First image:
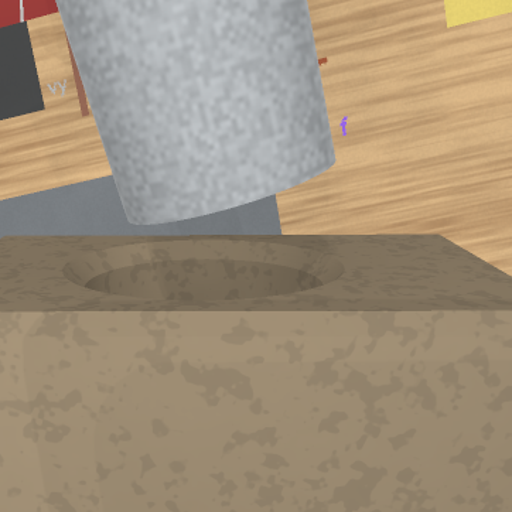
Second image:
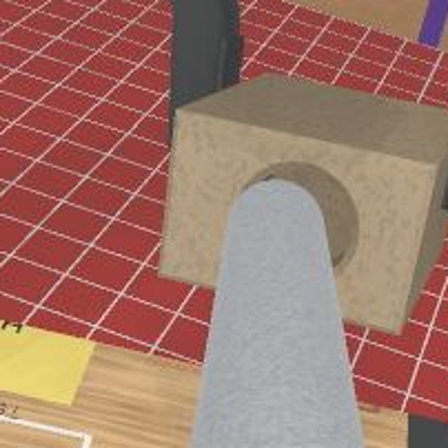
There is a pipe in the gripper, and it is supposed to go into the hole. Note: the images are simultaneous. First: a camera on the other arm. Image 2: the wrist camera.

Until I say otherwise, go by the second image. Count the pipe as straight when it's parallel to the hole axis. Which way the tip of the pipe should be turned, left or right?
It should be turned to the right.
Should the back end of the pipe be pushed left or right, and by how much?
Left, 16°
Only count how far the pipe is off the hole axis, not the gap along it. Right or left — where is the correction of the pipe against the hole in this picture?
Right
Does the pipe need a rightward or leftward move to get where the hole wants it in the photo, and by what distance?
Rightward, 1.9 mm
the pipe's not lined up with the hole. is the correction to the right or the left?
to the right
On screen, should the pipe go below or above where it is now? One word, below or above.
below
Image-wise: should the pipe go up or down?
Down
